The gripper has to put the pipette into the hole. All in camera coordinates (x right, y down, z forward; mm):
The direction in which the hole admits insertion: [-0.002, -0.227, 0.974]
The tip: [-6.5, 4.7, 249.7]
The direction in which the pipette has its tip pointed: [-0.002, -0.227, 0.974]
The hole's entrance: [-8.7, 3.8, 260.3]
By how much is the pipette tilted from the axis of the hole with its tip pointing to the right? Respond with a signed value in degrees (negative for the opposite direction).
0
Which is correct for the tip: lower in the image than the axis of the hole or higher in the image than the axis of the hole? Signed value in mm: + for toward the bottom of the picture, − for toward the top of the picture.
-1.6
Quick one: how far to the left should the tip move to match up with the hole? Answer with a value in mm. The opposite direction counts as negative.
2.1
